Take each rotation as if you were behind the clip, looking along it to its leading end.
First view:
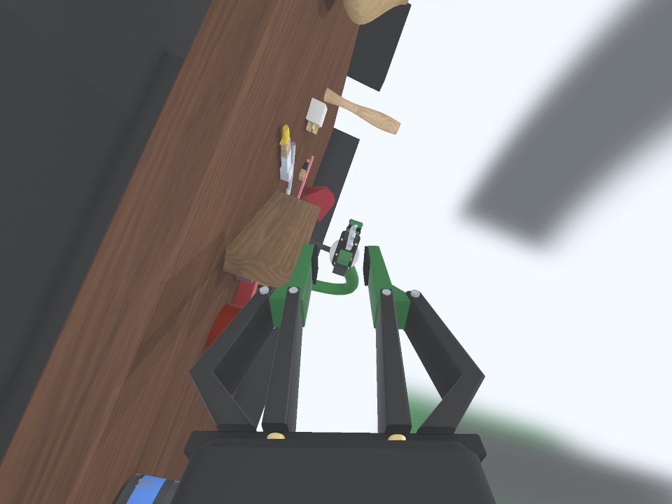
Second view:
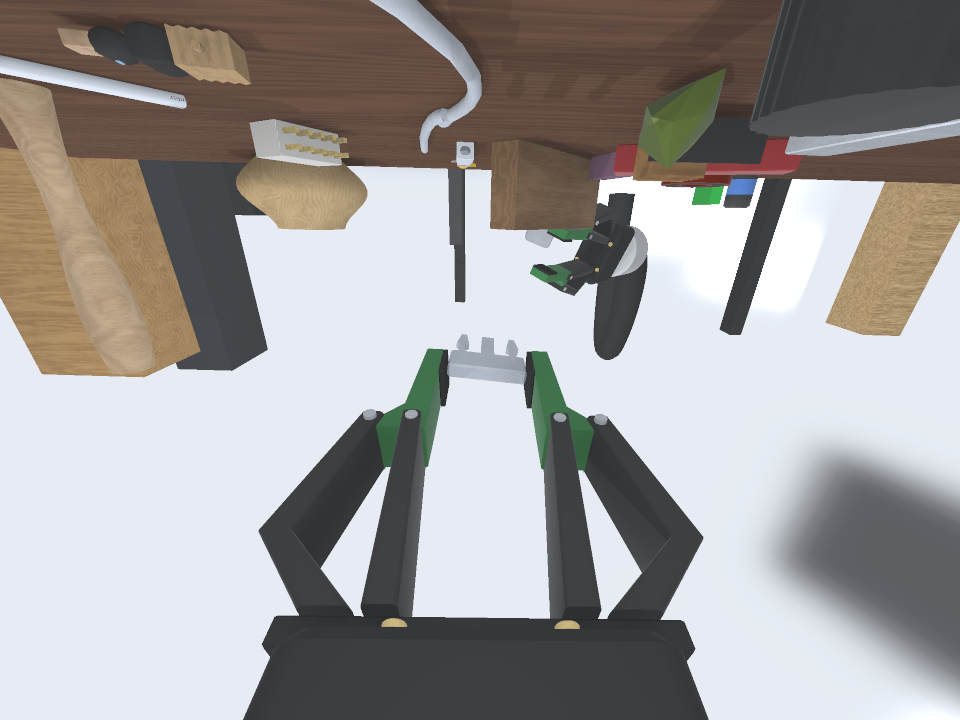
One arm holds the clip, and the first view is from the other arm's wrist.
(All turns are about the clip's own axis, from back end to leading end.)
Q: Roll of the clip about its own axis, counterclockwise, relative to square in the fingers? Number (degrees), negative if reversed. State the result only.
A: -6
